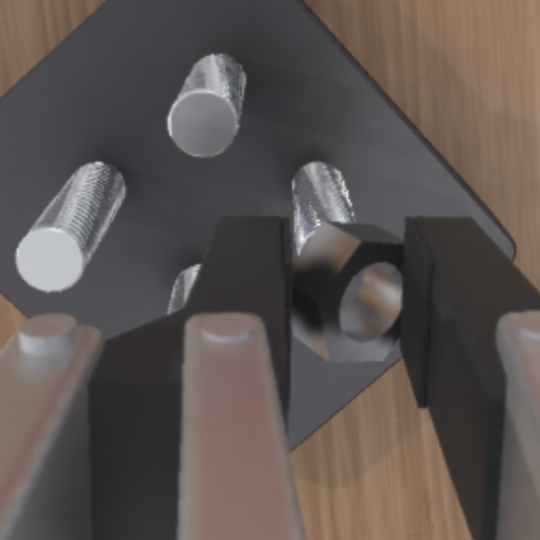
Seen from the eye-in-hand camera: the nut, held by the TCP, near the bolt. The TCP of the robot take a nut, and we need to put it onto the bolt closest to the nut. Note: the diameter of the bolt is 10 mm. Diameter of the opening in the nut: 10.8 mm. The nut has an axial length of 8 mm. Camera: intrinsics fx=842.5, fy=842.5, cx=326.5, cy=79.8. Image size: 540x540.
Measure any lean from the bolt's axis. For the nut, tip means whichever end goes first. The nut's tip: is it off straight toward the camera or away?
Toward, by 9°.
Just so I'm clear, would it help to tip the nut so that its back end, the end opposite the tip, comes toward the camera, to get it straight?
Yes
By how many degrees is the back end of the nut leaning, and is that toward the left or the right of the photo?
31°, toward the right.
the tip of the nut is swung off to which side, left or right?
left
